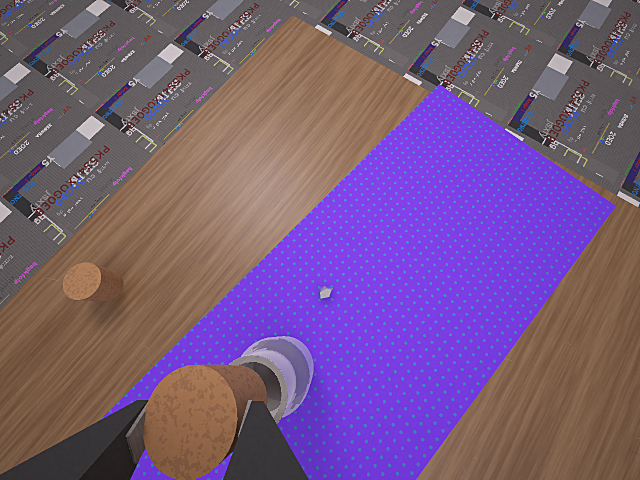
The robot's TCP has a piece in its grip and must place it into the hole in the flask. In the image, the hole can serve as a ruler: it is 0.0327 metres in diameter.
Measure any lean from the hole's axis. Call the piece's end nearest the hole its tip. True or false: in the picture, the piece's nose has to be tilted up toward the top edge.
True
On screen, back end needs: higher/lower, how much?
Lower, 1.6°
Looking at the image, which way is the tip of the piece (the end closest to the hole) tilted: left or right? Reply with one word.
right
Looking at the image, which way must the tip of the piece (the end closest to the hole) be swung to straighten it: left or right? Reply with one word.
left
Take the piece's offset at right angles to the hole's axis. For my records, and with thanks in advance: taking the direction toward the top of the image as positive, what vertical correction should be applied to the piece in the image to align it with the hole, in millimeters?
-3 mm
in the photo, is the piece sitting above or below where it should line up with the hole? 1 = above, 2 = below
1
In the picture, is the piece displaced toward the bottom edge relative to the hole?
No
